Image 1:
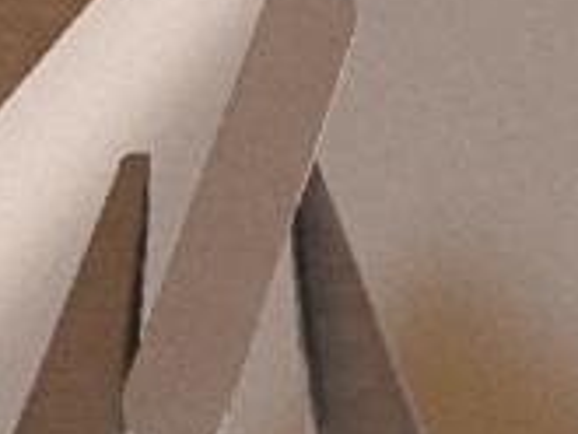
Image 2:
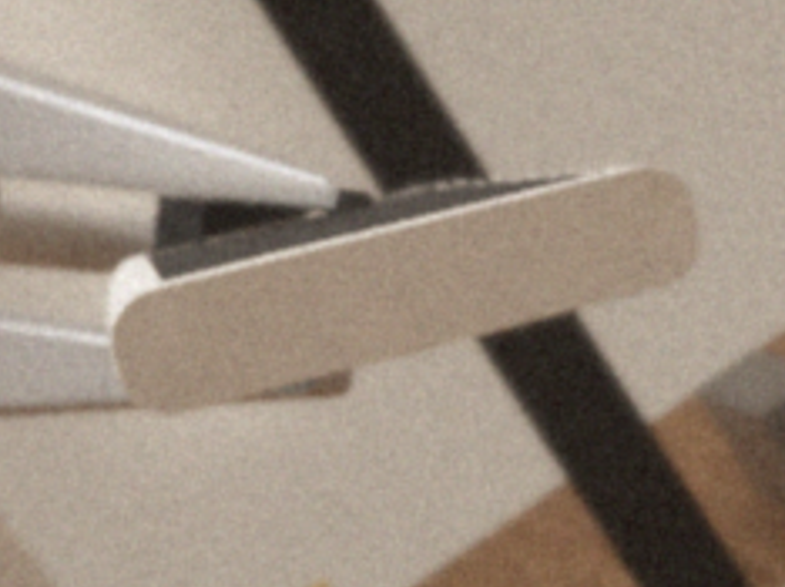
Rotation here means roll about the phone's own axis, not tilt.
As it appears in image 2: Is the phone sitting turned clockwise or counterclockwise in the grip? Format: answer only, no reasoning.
Counterclockwise
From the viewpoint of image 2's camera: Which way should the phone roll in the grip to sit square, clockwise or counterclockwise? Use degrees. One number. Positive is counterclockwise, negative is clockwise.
-21
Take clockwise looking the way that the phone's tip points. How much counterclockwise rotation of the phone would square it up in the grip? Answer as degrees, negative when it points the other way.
21
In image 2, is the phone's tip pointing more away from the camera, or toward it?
Toward
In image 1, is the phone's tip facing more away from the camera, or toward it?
Away
